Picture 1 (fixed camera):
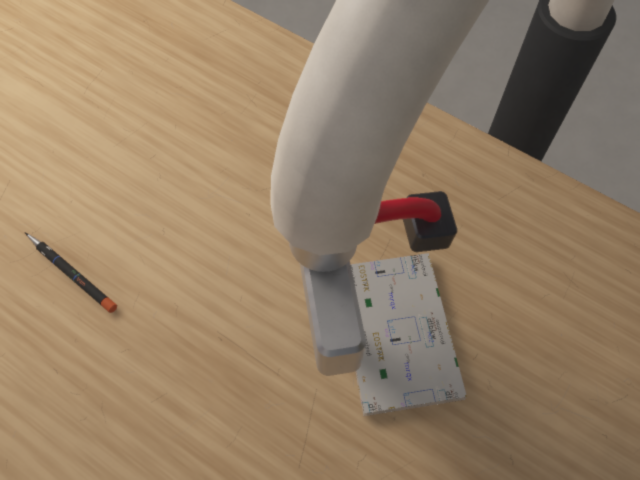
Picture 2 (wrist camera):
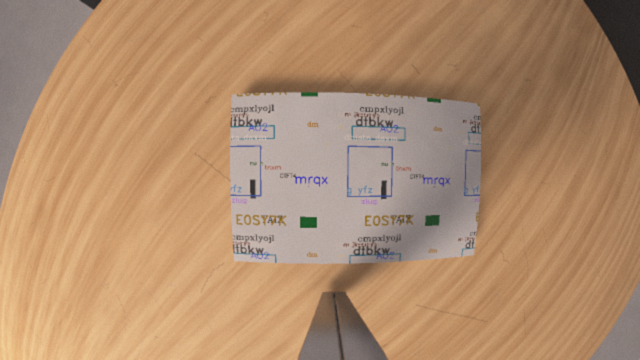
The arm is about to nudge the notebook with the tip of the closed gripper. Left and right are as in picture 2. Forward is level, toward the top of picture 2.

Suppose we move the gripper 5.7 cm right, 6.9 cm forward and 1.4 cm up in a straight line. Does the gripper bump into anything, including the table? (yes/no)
yes
